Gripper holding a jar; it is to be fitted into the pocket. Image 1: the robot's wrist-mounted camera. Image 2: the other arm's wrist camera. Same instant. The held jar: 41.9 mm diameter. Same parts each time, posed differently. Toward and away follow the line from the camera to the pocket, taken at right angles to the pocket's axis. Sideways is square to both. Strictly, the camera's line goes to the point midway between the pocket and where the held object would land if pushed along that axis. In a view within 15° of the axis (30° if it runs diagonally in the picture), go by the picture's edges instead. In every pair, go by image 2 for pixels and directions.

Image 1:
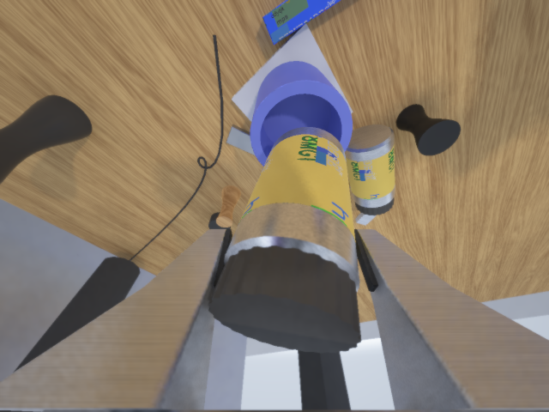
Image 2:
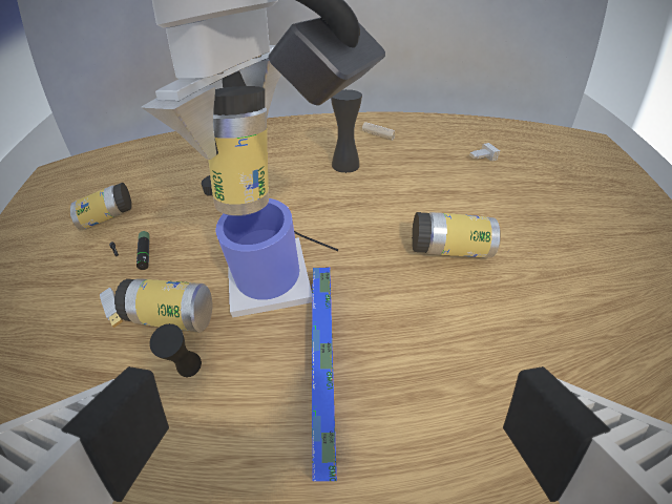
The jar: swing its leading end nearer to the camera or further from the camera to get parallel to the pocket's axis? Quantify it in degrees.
8° further
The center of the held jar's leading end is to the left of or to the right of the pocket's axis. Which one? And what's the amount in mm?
5 mm left
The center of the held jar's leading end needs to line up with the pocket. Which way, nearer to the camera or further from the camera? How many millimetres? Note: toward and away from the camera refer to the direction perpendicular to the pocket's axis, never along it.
3 mm nearer
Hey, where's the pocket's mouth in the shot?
(253, 221)

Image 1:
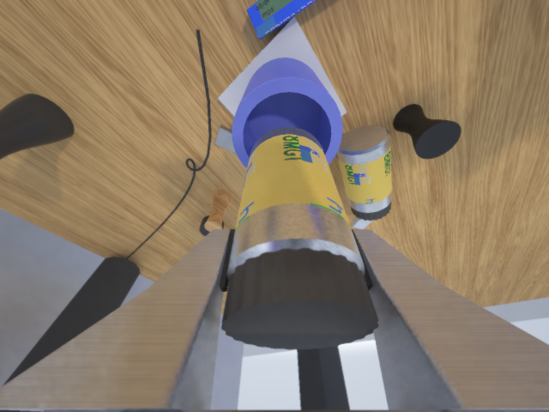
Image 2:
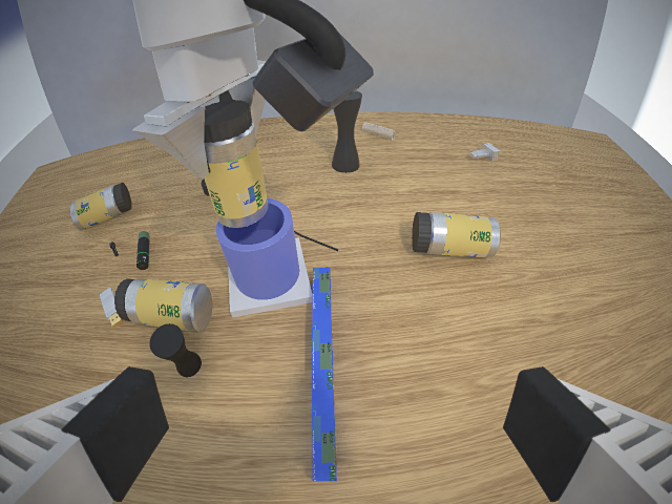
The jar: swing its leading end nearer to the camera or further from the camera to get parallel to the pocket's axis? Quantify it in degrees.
0°
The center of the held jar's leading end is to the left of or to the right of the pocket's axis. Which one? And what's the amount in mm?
6 mm left
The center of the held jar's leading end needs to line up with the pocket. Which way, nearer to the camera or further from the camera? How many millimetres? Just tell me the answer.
7 mm nearer
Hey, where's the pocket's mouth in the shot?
(253, 221)

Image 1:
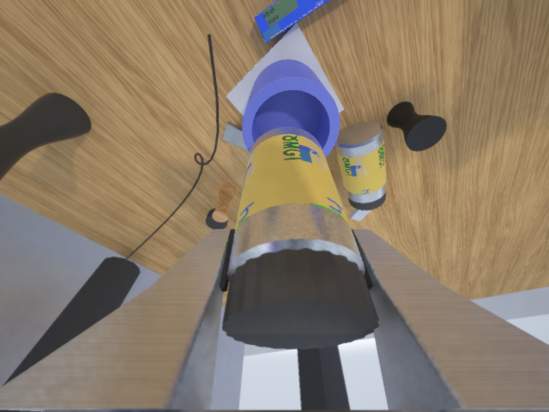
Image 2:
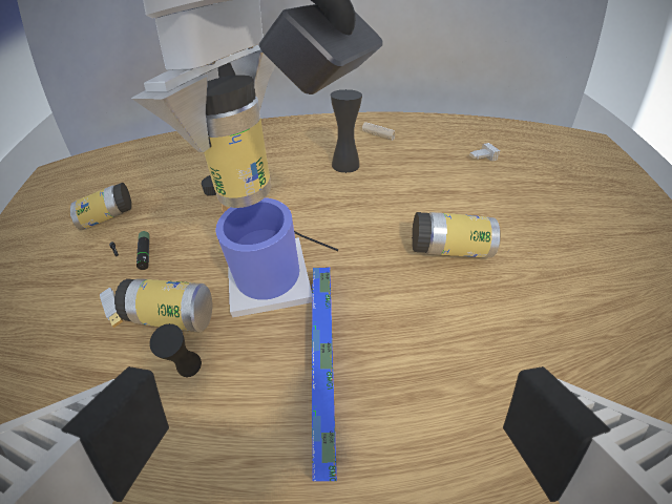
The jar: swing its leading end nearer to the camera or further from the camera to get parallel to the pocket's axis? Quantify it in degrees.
0°
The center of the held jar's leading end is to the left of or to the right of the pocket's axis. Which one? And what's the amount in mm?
1 mm left
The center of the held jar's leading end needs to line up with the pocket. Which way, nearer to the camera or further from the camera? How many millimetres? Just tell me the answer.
7 mm nearer
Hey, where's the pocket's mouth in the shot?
(253, 221)

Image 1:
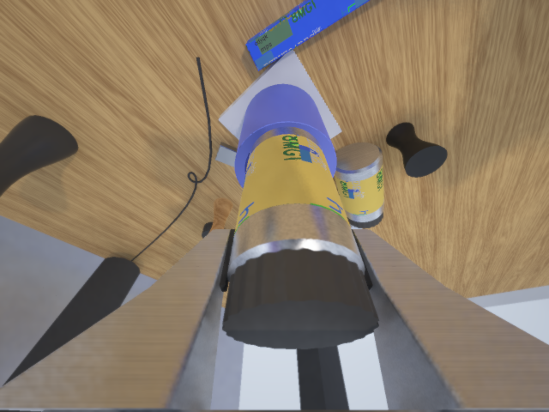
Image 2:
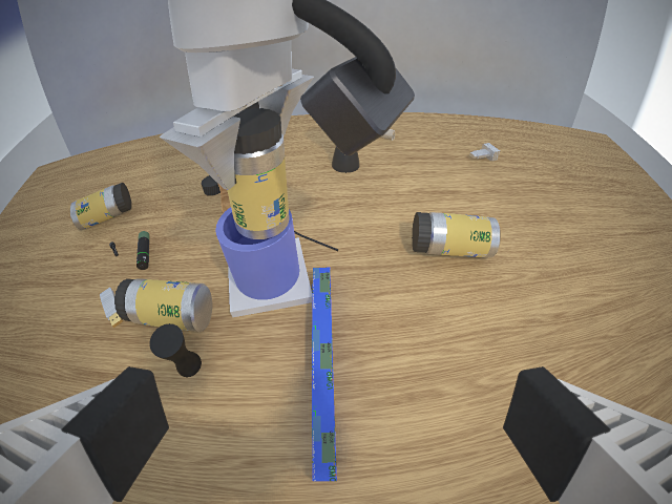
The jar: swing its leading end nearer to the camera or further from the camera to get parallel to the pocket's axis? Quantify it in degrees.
2° nearer
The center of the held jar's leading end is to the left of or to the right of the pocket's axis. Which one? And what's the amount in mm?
7 mm right
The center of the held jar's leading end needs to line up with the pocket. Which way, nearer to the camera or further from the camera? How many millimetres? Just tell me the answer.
6 mm further
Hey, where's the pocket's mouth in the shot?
(253, 221)

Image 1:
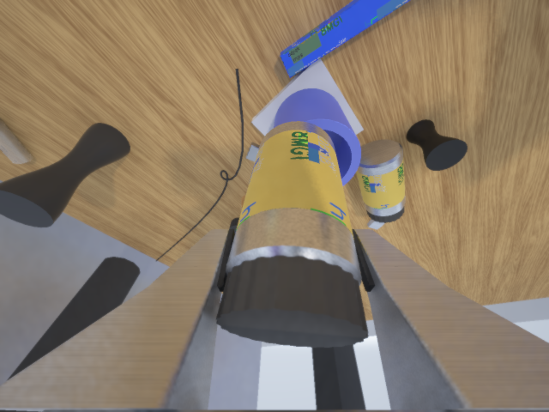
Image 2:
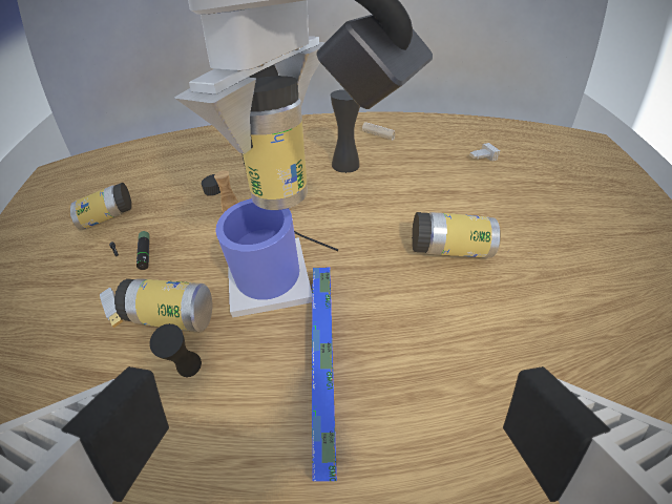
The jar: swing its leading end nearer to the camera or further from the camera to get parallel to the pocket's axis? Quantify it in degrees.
4° further
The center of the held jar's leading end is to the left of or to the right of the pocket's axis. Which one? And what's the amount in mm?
24 mm right
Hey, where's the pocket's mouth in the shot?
(253, 221)

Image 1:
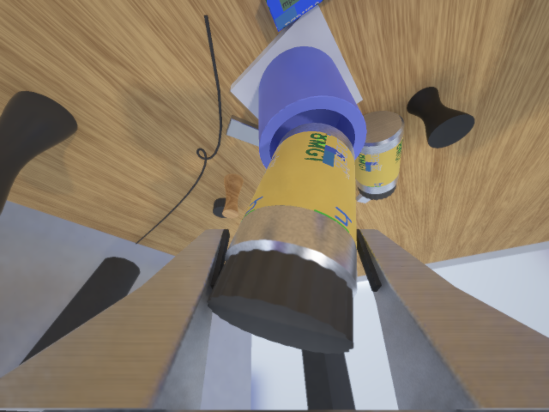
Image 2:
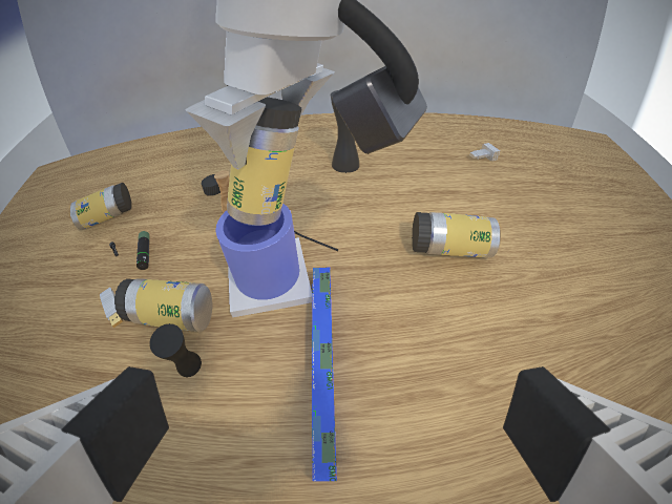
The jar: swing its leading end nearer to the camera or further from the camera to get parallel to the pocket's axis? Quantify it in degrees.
6° further
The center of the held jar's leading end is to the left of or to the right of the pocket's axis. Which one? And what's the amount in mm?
2 mm right
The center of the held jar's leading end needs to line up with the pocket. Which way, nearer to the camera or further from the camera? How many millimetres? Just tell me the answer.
1 mm further
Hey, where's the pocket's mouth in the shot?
(253, 221)
